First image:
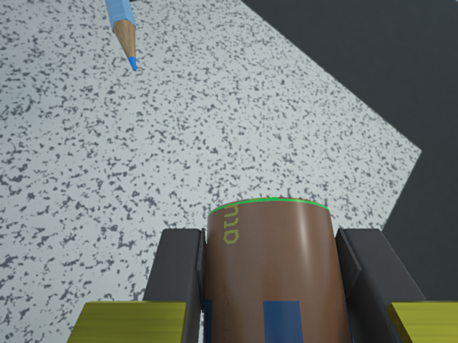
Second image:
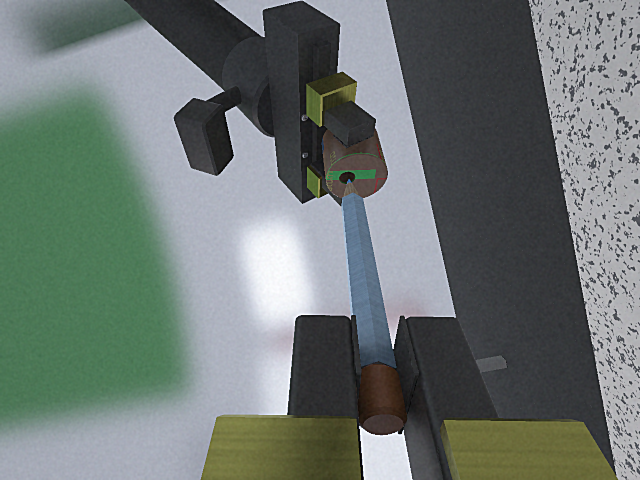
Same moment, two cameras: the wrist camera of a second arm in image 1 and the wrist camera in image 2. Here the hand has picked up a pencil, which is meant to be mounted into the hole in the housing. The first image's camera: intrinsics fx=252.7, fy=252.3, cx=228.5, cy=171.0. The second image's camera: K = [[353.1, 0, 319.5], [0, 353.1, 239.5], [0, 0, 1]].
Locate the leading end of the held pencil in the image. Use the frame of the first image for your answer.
(134, 70)
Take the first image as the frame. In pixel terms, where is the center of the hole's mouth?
(266, 210)
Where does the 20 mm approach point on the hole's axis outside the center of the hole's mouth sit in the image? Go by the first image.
(262, 157)
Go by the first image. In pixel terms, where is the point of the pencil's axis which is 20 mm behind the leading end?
(125, 33)
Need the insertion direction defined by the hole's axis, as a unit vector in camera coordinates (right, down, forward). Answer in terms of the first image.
[0.00, 0.90, -0.43]
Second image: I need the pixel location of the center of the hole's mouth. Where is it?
(347, 177)
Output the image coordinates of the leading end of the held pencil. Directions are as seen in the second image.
(348, 180)
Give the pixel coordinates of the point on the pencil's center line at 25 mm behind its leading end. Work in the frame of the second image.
(352, 206)
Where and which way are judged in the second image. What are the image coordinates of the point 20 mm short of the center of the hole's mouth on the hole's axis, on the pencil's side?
(350, 199)
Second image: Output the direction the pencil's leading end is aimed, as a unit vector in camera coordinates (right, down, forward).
[0.01, -0.57, 0.82]
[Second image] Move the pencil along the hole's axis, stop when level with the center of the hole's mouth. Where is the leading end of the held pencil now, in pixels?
(337, 114)
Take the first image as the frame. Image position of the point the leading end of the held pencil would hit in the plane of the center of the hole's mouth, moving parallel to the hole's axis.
(106, 201)
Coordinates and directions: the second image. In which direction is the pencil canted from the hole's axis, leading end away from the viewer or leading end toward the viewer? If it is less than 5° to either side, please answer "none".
Away
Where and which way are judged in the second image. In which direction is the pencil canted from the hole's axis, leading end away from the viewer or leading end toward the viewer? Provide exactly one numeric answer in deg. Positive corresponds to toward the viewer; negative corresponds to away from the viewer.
-19
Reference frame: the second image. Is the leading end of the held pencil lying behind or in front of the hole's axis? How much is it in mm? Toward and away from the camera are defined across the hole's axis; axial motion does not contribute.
50 mm in front
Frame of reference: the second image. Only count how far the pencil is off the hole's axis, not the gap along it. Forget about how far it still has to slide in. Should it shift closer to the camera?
No
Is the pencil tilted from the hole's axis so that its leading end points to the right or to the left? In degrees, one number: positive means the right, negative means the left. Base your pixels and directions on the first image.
19
